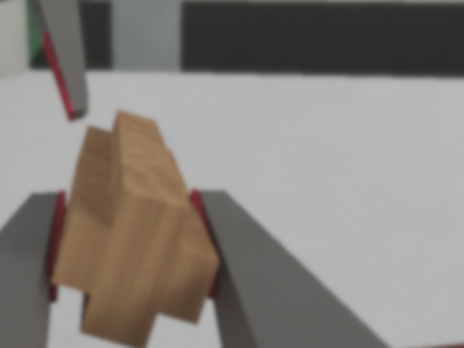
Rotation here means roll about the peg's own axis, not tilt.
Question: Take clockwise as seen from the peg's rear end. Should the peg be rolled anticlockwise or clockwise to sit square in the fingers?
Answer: Anticlockwise

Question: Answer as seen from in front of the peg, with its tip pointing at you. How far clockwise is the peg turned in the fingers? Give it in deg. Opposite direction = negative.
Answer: -18

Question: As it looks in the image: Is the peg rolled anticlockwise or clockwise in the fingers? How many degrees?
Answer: 18° clockwise
